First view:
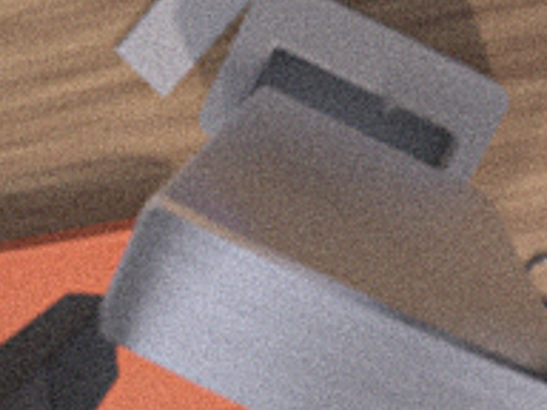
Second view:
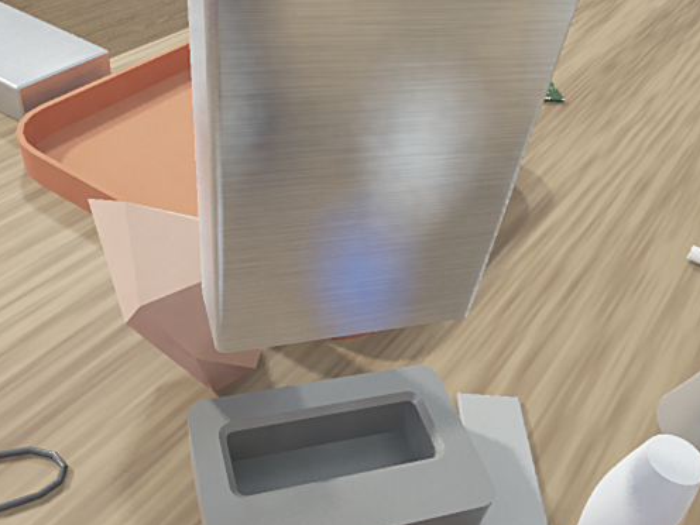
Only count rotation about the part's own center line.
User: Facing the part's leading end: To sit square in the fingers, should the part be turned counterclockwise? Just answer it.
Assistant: no
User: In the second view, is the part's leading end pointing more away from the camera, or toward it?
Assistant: away
